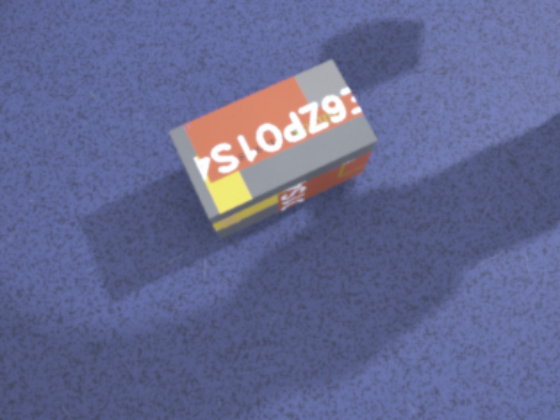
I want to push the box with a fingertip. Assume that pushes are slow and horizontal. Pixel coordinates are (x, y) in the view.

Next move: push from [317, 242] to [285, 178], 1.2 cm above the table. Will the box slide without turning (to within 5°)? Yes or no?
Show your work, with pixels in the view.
In the view, it goes mostly up.
The center of mass is at [273, 153]. Projected to the push's height, it's at [274, 162].
The push's line passes through the center of mass.
Pushing up, through the center of mass, slides it with almost no turn.
Answer: Yes
